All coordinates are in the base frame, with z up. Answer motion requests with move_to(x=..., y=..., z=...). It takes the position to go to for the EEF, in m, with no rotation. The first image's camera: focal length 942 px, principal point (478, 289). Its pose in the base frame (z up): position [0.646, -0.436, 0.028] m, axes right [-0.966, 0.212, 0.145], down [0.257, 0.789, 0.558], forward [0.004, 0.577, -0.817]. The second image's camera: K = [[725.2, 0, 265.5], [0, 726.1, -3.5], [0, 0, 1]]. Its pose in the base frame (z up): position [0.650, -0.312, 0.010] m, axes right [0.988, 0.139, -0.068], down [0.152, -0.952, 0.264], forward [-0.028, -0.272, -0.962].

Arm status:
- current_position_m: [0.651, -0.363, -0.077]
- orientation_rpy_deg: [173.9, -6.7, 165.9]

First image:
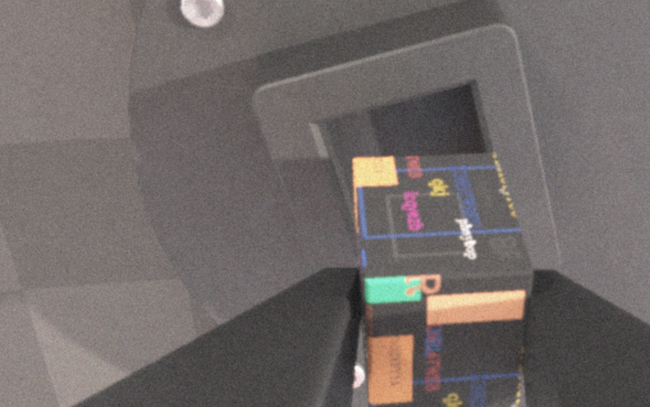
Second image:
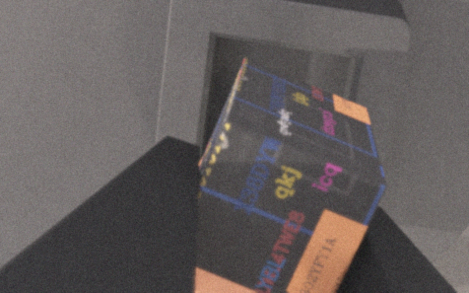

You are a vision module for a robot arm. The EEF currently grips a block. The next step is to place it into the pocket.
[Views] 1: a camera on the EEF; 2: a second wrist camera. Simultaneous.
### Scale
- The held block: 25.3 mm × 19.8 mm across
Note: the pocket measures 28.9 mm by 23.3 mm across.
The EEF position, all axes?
[0.651, -0.363, -0.077]
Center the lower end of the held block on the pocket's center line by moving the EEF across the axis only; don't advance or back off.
move_to(x=0.651, y=-0.364, z=-0.077)
